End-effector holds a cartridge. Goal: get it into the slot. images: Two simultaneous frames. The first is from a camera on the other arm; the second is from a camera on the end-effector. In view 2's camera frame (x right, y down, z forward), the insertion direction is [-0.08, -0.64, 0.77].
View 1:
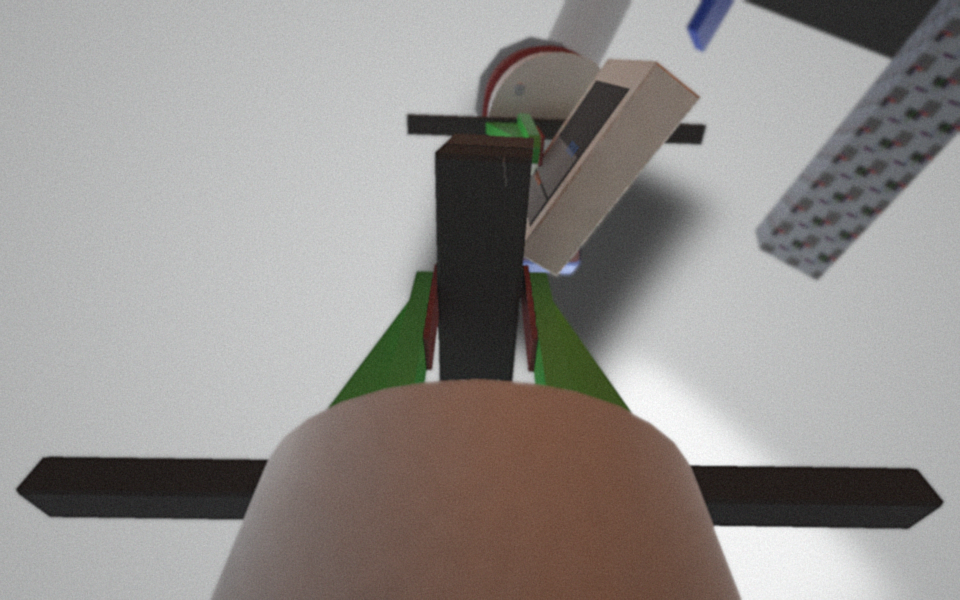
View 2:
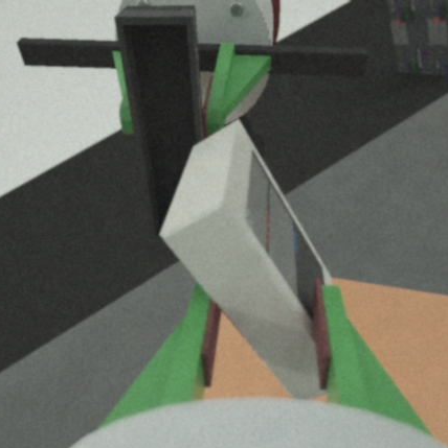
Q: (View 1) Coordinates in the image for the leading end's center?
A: [601, 182]

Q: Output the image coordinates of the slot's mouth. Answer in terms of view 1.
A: [488, 255]

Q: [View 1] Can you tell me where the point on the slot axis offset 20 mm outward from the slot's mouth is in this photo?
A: [495, 229]

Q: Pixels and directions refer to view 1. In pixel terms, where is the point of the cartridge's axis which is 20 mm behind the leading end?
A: [586, 165]

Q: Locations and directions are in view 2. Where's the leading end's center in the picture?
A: [268, 216]

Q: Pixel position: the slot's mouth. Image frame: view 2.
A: [169, 144]

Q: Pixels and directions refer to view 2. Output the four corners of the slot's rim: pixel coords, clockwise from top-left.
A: [122, 25], [186, 24], [203, 233], [156, 234]

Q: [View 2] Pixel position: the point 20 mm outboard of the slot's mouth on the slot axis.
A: [163, 171]

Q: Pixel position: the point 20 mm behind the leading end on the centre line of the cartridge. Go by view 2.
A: [267, 251]

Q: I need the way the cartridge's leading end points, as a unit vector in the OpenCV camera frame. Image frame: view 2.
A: [0.03, -0.64, 0.77]

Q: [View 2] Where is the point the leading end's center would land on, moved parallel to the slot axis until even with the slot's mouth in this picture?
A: [265, 202]

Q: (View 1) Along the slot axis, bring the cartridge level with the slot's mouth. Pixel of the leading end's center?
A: [605, 192]

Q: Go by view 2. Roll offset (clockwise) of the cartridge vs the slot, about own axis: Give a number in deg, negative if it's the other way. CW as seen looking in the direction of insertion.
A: -30

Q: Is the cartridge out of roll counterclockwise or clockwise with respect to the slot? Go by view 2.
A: counterclockwise

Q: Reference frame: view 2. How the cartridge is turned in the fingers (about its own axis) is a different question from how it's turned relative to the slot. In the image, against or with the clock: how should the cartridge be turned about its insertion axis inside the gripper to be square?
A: with the clock

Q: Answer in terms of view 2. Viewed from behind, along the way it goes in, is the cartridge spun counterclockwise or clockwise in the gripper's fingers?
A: counterclockwise

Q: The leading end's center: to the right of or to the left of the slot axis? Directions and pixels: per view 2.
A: right

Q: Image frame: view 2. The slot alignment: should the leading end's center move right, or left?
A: left

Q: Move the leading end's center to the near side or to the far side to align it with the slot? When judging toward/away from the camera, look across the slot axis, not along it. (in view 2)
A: near side

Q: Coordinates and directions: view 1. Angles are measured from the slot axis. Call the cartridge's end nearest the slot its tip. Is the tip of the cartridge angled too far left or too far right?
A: Too far right

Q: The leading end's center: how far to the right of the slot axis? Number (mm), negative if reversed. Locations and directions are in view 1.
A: 30.2

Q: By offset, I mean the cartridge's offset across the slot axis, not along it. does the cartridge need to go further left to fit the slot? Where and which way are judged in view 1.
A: yes
